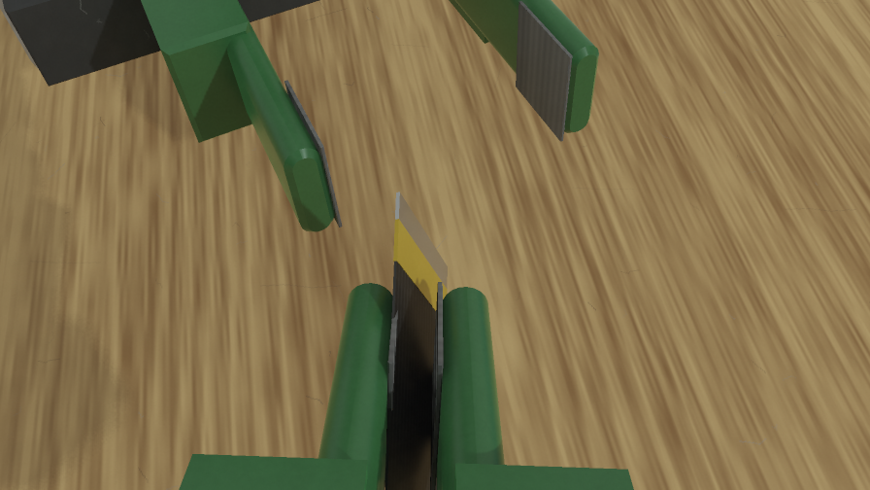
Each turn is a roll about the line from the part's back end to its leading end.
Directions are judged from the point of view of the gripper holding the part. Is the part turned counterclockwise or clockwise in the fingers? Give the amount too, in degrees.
counterclockwise, 17°
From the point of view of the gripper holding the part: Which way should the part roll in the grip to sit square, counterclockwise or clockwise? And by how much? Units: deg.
clockwise, 17°
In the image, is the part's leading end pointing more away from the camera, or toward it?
away
